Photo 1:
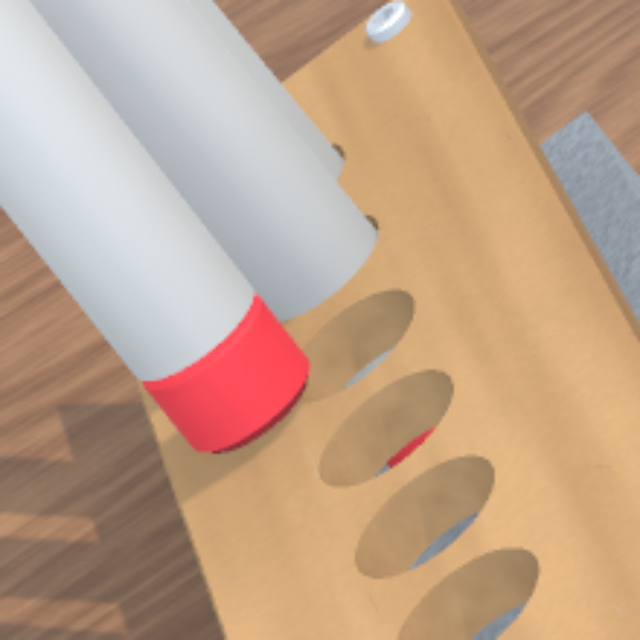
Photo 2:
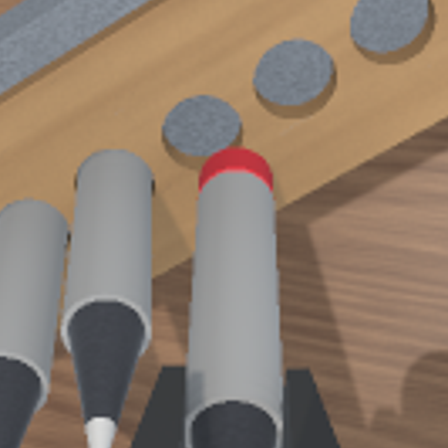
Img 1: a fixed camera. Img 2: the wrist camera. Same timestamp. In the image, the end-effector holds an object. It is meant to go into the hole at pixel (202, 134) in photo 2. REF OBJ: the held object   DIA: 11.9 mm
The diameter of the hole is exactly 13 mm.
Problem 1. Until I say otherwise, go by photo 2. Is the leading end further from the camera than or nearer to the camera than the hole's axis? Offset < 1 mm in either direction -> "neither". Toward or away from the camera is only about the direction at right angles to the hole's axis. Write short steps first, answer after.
Photo 2: leading end at (235, 177), hole at (202, 134)
Photo 1: leading end at (257, 412), hole at (349, 345)
Let g be the gap along the axis, d the offset away from photo 2's camera, and s the offset to the right in photo 2
s ≈ 4.5 mm
In photo 2 it looks 7.4 mm out along the axis: 0.43 g + 0.9 d - 0.03 s = 7.4
In photo 1 it looks 0.6 mm out along the axis: 0.91 g + 0.22 d - 0.35 s = 0.6
Solving: g = 0.4 mm, d = 8.2 mm
=> further
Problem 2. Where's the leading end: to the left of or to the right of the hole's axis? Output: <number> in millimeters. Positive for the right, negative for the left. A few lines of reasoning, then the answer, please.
Leading end at (235, 177), hole at (202, 134)
Gap along the axis ≈ 0.5 mm
Pushed straight in, it lands at (235, 176)
Its miss has a component of 28.2 px to the right
Scale that way ≈ 6.22 px/mm
Offset = 28.2 / 6.22 = 4.5 mm
=> 4.5
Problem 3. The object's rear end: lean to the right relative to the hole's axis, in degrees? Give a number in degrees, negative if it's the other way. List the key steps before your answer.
Leading end at (235, 177)
50 mm back along its center line: (234, 370)
If it were straight, that would be at (261, 366)
The difference has a component of 27.4 px to the left
At about 7.98 px/mm, that's 27.4 / 7.98 = 3.4 mm
Its rear end leans asin(3.4 / 50) = 4° that way, so its leading end points to the right
=> -4
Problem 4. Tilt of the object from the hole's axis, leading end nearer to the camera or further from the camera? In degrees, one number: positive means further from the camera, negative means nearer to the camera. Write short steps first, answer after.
Leading end at (235, 177)
50 mm back along its center line: (234, 370)
If it were straight, that would be at (261, 366)
The difference has a component of 1.6 px further from the camera
At about 6.35 px/mm, that's 1.6 / 6.35 = 0.3 mm
Its rear end leans asin(0.3 / 50) = 0° that way
=> 0
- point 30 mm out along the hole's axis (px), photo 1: (129, 81)
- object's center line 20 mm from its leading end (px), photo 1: (113, 228)
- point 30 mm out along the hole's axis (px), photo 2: (211, 230)
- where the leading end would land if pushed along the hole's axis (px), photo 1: (260, 416)
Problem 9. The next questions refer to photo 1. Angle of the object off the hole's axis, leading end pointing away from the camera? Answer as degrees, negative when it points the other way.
-3
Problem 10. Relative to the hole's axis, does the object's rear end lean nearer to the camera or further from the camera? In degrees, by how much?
3° further
